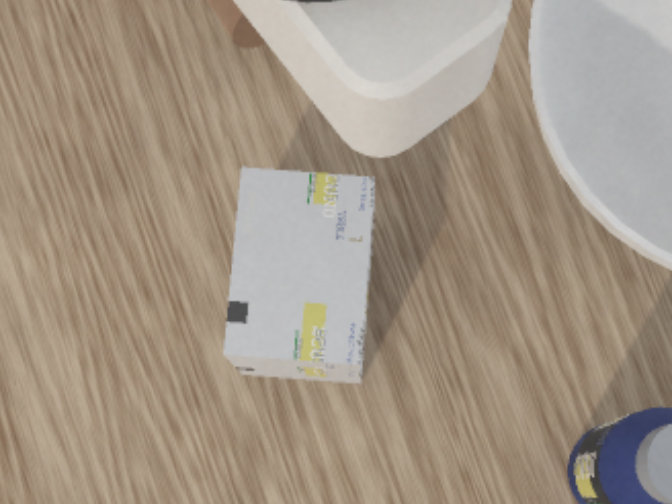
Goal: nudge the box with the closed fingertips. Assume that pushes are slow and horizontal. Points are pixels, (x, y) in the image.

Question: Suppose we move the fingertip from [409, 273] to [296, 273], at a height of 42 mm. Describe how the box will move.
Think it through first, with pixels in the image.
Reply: In the image, it goes mostly left.
The center of mass is at [304, 281]. Projected to the push's height, it's at [302, 273].
The push's line passes through the center of mass.
Pushing left, through the center of mass, slides it with almost no turn.
Answer: It slides along with almost no turn.
